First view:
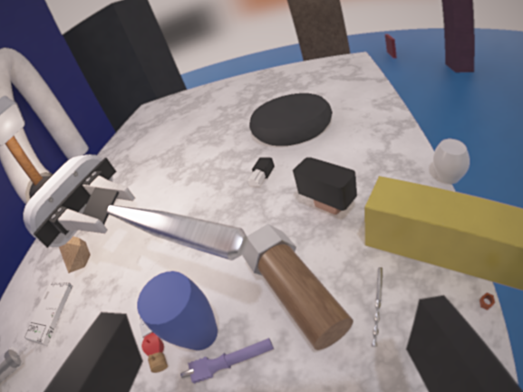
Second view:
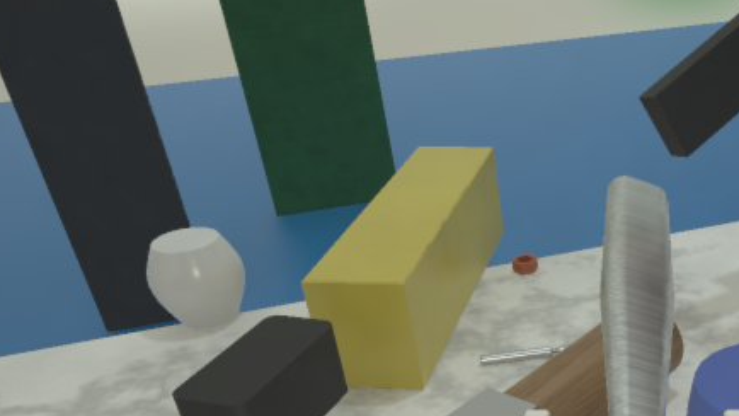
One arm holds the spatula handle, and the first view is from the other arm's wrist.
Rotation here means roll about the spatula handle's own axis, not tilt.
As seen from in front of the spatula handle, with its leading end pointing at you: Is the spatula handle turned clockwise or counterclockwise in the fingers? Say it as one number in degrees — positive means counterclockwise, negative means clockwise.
19.4
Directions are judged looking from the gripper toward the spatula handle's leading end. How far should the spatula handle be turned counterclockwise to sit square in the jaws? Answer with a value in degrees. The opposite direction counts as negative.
19.4
